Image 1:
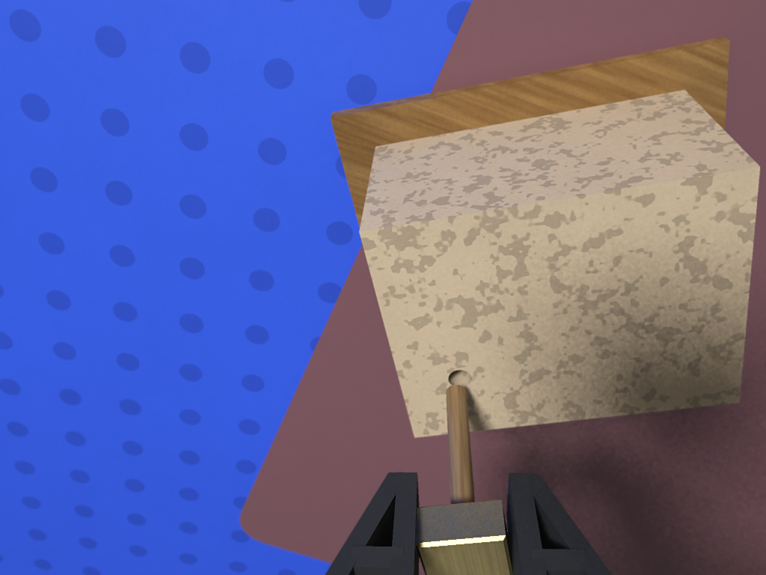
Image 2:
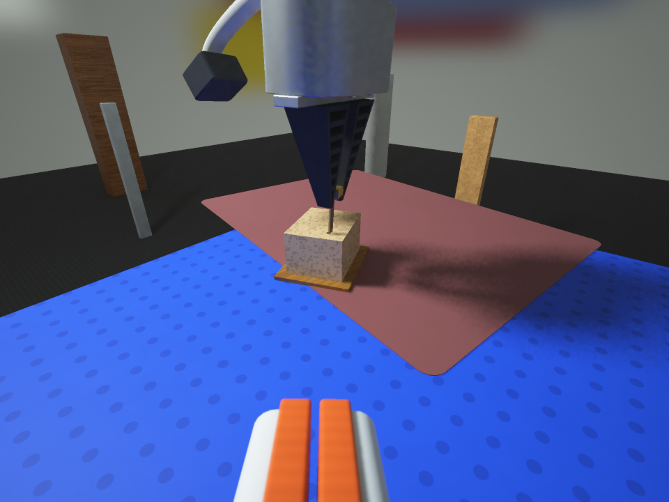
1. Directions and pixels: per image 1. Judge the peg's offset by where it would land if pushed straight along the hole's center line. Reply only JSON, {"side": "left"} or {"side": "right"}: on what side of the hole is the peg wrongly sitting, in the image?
{"side": "left"}
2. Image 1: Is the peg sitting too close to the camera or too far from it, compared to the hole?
Too far
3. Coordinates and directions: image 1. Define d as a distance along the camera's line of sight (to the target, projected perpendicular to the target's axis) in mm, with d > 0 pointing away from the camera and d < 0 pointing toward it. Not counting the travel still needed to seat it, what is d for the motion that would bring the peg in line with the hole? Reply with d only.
-2
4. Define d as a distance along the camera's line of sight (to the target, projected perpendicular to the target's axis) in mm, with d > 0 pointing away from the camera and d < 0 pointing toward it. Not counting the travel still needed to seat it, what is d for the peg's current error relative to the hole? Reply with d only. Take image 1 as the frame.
2
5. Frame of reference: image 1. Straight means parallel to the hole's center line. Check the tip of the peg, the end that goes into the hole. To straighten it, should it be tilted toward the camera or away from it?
Away from it
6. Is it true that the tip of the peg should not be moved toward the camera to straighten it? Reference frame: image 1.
Yes
